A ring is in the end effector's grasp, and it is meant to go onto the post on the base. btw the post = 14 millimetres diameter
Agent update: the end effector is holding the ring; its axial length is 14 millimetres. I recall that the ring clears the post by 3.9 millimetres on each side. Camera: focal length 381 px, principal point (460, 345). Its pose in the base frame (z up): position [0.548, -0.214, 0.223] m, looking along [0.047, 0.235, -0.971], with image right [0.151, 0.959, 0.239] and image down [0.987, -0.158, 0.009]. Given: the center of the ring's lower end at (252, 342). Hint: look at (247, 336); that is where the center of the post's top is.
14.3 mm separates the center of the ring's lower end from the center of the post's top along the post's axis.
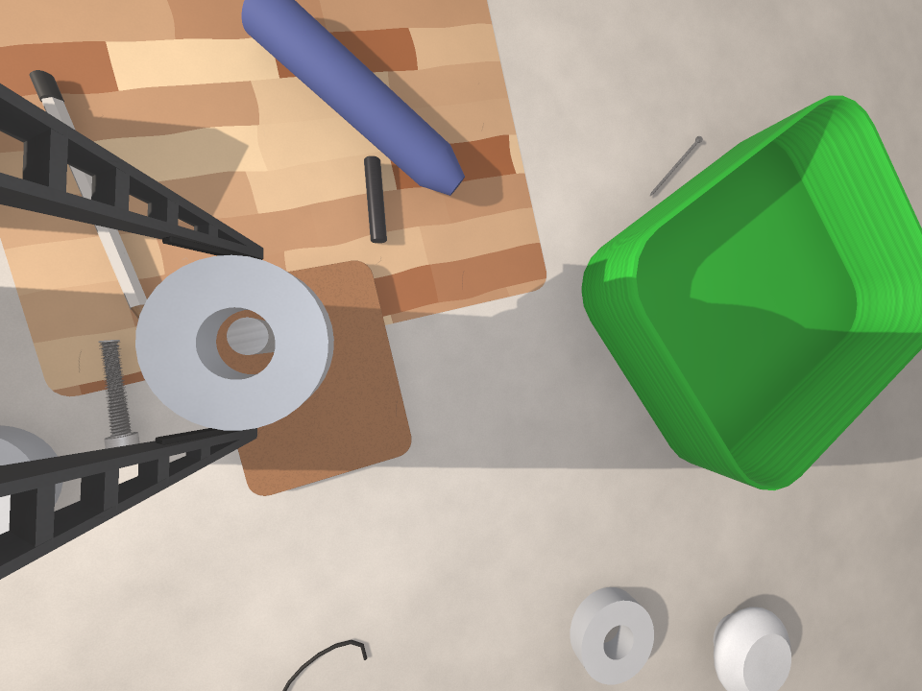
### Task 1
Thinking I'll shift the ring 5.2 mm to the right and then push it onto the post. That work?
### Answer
Not yet. That move goes the wrong way. Tilt the ring's rear end 2.5° to the right, pivoting on its leading end. Shift the ring 5.2 mm to the left. Then guide it straight on.
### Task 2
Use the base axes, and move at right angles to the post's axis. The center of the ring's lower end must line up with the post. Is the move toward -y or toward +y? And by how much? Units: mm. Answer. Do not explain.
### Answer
4.8 mm -y
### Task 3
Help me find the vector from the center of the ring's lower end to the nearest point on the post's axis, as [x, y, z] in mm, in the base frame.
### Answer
[-3.0, -4.8, 0.0]
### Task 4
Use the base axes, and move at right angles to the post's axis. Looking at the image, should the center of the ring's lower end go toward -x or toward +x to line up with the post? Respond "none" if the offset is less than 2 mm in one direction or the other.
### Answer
-x
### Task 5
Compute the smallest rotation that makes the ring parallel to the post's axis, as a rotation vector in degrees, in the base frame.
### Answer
[-3, -2, 0]
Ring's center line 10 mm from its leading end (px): (241, 343)
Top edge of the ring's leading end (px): (250, 263)
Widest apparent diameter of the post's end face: 42 px
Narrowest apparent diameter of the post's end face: 37 px
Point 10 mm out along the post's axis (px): (239, 335)
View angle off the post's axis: 15.4°
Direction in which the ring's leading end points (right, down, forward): [-0.20, -0.04, 0.98]
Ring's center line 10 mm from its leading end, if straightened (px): (242, 342)
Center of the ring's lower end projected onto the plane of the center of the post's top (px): (263, 342)
